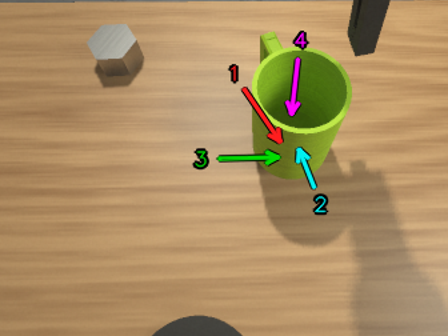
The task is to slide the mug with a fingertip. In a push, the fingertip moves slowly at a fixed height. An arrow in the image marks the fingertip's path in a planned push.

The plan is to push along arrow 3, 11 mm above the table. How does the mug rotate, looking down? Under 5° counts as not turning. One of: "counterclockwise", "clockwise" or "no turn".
counterclockwise
